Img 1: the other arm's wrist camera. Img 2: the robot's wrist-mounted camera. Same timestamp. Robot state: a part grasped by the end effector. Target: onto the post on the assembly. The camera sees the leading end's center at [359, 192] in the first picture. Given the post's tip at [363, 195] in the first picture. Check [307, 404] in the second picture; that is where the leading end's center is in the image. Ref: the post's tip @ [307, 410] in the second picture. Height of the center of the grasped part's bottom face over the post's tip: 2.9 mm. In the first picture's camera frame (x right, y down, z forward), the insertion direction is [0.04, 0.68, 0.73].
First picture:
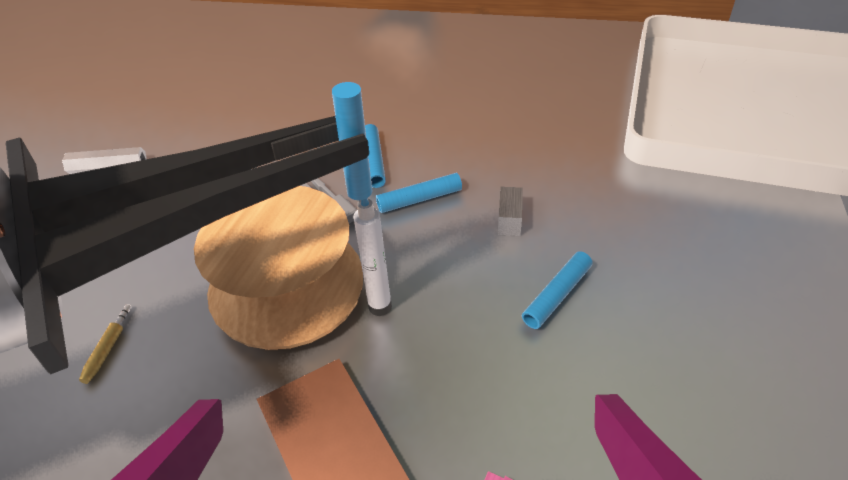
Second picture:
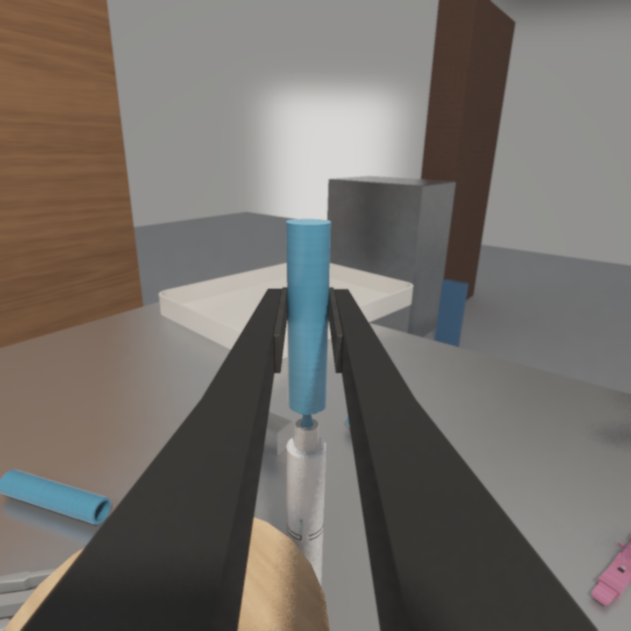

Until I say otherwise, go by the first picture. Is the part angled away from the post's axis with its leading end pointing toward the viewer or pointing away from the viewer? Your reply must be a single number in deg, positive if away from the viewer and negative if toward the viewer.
-1
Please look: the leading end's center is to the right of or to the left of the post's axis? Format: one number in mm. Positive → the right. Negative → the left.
-1.5
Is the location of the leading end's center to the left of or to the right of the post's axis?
left
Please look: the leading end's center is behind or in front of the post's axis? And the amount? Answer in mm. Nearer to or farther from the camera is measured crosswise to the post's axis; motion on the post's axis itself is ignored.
0.5 mm in front
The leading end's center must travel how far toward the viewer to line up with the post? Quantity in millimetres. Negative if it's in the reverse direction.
-0.5
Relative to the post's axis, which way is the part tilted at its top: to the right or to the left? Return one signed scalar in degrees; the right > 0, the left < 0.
+1
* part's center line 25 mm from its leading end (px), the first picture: [353, 147]
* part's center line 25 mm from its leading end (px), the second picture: [307, 324]
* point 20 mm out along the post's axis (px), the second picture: [308, 348]
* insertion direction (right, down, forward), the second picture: [-0.02, 0.94, 0.35]
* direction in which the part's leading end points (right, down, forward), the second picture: [-0.01, 0.94, 0.33]
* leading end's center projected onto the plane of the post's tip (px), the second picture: [307, 413]
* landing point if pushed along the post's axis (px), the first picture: [360, 197]
